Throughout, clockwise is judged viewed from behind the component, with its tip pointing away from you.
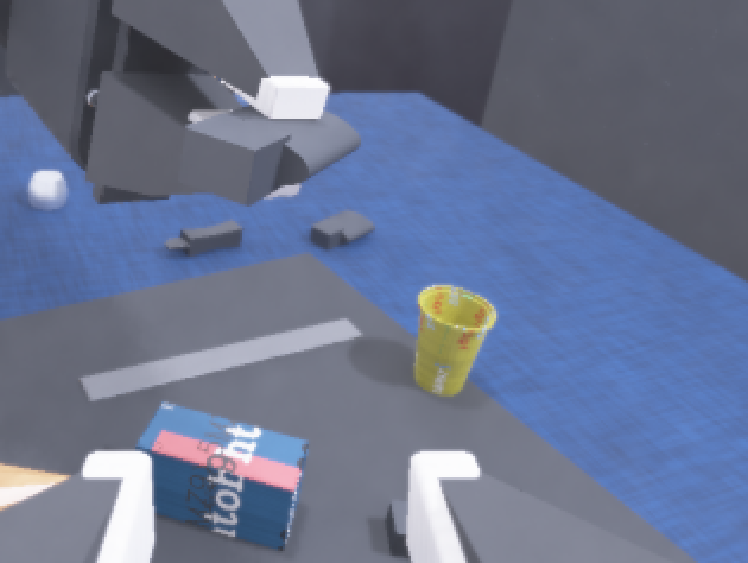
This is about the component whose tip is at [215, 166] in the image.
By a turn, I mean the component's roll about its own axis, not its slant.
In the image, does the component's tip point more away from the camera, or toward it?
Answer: Toward

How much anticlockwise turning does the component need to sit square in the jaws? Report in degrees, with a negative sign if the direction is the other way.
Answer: 5
